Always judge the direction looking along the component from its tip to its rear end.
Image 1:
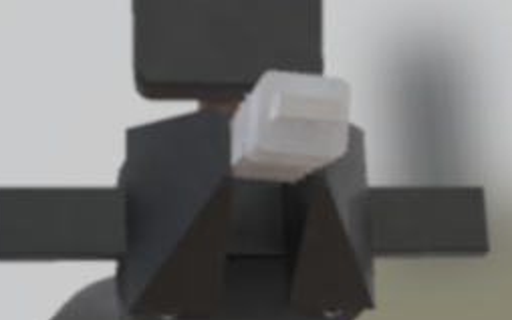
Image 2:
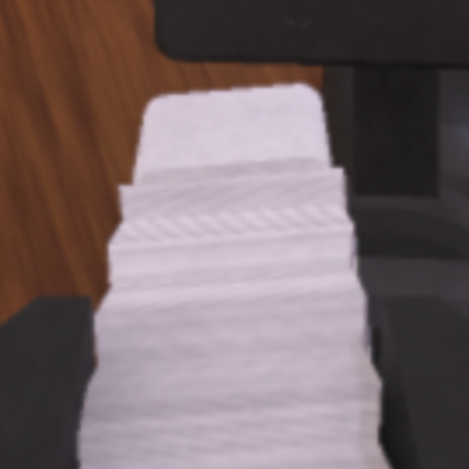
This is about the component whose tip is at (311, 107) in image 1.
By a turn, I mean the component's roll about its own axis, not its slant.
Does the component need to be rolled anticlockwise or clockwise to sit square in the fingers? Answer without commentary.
anticlockwise
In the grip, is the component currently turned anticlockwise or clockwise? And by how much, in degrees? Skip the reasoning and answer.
clockwise, 5°
